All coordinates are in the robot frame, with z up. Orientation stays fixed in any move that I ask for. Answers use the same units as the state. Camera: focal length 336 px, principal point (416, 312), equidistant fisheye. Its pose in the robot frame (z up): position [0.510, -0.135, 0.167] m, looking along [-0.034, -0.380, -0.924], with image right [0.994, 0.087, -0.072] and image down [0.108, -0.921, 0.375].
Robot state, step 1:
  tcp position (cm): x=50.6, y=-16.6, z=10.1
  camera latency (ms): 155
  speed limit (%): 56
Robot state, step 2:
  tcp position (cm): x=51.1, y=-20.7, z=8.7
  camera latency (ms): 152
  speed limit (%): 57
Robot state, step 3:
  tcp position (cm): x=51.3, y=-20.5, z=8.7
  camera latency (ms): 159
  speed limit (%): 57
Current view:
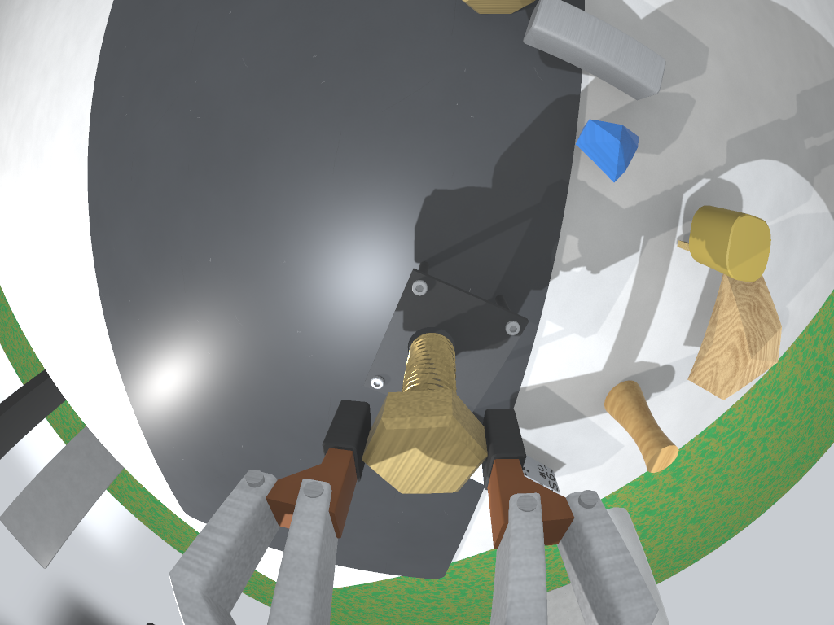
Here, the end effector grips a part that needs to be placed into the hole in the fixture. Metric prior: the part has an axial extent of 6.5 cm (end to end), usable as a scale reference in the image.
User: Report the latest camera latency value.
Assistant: 159 ms
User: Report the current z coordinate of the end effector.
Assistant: 8.7
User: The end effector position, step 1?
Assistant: x=50.6, y=-16.6, z=10.1
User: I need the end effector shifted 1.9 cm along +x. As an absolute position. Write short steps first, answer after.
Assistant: Now at x=51.3, y=-20.5, z=8.7
Move by x=1.9, y=0.0, z=0.0
x: 51.3 + 1.9 = 53.2
y: -20.5 + 0.0 = -20.5
z: 8.7 + 0.0 = 8.7
So: x=53.2, y=-20.5, z=8.7
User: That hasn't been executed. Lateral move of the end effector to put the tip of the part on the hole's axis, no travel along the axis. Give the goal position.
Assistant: x=51.3, y=-20.5, z=8.7
